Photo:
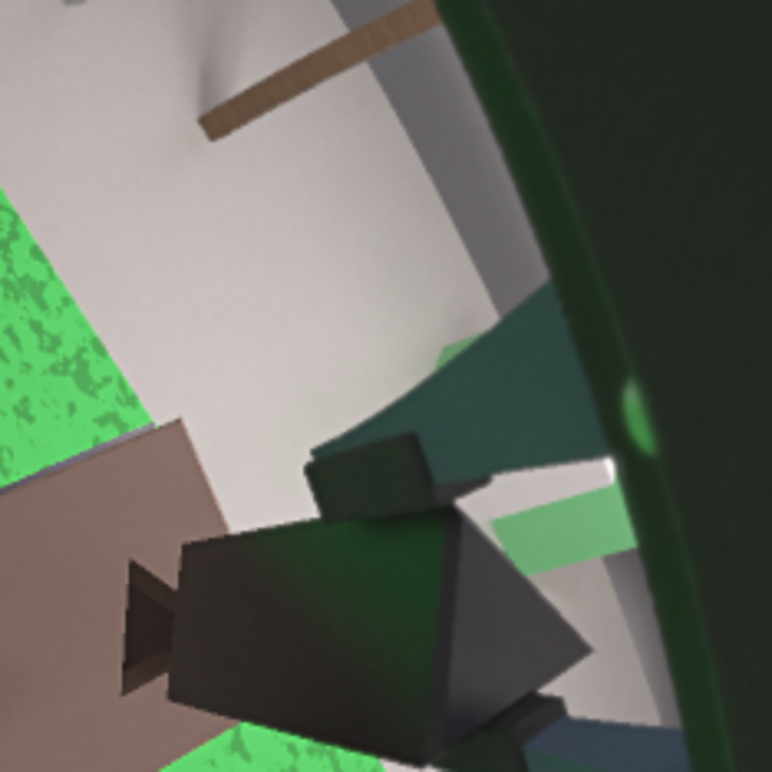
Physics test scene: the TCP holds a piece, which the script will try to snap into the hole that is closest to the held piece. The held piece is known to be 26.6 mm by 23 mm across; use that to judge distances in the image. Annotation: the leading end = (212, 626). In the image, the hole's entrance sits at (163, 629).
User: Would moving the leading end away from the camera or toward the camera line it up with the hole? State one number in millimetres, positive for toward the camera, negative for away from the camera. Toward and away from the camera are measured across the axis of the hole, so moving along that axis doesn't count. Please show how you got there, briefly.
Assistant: Leading end at (212, 626), hole at (163, 629)
Gap along the axis ≈ 19.9 mm
Pushed straight in, it lands at (174, 623)
Its miss has a component of 11.0 px away from the camera
Scale that way ≈ 4.84 px/mm
Offset = 11.0 / 4.84 = 2.3 mm
So: +2.3

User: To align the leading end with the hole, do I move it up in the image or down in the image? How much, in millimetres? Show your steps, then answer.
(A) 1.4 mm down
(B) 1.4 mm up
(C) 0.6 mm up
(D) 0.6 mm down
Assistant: Leading end at (212, 626), hole at (163, 629)
Gap along the axis ≈ 19.9 mm
Pushed straight in, it lands at (174, 623)
Its miss has a component of 7.3 px up in the image
Scale that way ≈ 5.14 px/mm
Offset = 7.3 / 5.14 = 1.4 mm
So: A

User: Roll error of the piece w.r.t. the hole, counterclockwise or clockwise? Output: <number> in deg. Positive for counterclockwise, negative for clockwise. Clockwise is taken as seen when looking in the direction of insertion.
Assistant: -2

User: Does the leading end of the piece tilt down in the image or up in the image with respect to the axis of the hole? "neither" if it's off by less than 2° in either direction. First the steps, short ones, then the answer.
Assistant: Leading end at (212, 626)
50 mm back along its center line: (373, 633)
If it were straight, that would be at (366, 636)
The difference has a component of 4.2 px up in the image
At about 8.26 px/mm, that's 4.2 / 8.26 = 0.5 mm
Its tail end leans asin(0.5 / 50) = 1° that way, so its leading end points down in the image
So: neither

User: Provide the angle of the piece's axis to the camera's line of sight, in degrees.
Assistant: 23

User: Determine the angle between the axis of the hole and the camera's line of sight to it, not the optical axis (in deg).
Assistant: 18

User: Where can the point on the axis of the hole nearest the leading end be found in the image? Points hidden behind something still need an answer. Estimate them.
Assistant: (199, 633)
